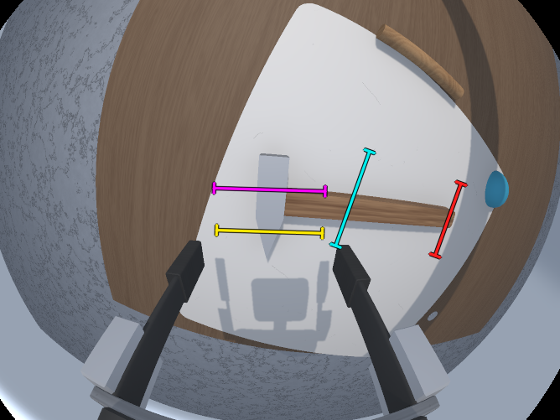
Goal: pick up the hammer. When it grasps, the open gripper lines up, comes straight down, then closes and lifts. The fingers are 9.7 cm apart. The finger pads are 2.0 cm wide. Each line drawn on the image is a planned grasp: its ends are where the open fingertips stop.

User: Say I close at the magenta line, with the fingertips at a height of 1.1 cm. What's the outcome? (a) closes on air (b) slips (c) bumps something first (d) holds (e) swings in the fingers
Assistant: c
